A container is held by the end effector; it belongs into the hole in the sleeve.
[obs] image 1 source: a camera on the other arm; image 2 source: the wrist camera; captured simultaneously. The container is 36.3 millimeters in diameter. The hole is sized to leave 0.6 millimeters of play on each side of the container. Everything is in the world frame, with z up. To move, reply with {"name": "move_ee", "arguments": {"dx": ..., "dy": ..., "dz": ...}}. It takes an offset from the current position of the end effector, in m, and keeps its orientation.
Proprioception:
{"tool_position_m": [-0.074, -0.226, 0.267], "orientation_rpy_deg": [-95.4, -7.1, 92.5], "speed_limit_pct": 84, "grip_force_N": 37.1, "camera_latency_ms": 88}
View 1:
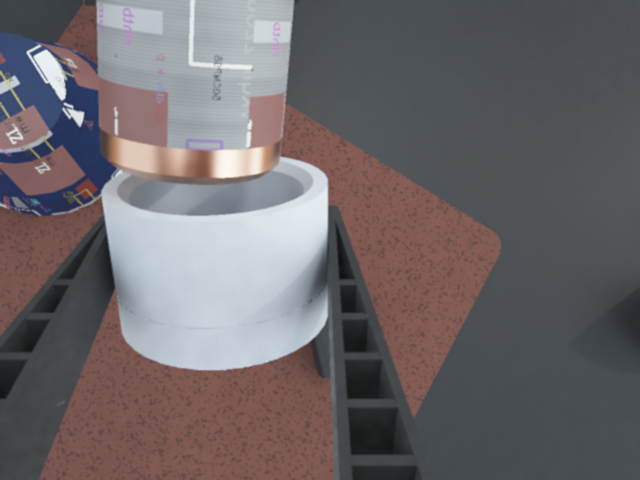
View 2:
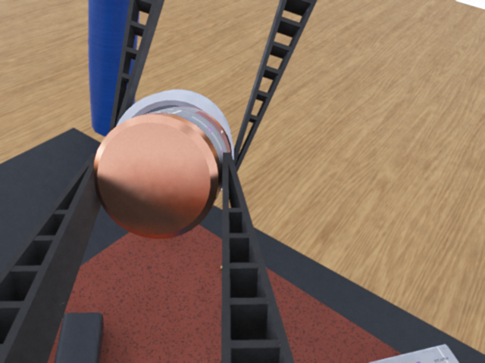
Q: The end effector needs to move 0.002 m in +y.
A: {"name": "move_ee", "arguments": {"dx": 0.000, "dy": 0.002, "dz": 0.000}}
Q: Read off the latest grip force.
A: 37.1 N
